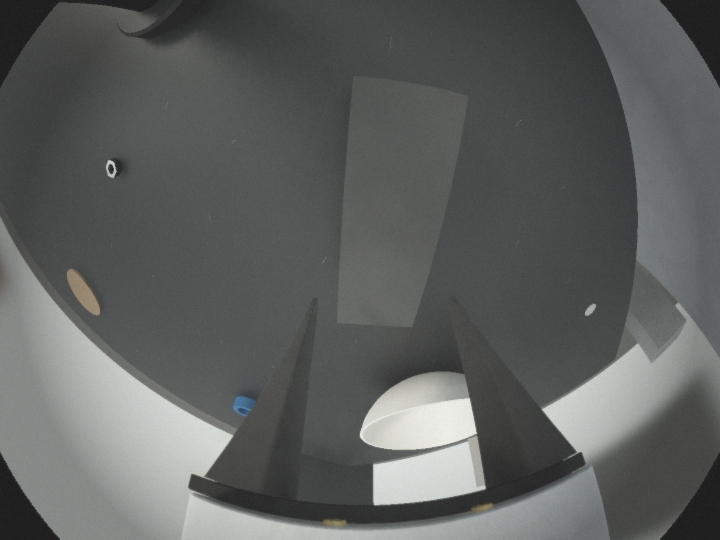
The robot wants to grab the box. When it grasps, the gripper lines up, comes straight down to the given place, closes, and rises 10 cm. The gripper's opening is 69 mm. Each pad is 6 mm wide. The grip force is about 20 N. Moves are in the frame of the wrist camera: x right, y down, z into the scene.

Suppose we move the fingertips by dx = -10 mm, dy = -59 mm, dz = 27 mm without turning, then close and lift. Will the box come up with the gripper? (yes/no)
no

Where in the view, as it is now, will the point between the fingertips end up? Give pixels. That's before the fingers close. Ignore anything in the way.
[364, 201]

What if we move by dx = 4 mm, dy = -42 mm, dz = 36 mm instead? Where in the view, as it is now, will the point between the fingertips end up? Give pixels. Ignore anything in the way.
[385, 230]

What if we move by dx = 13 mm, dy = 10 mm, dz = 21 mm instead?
[401, 312]

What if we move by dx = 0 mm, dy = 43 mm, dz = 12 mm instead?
[381, 368]

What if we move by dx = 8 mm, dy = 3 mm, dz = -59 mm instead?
[430, 335]

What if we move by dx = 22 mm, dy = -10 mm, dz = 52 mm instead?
[407, 278]

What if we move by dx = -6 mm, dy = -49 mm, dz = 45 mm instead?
[368, 222]

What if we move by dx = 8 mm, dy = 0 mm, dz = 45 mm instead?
[389, 292]

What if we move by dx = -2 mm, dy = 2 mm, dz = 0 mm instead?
[380, 303]
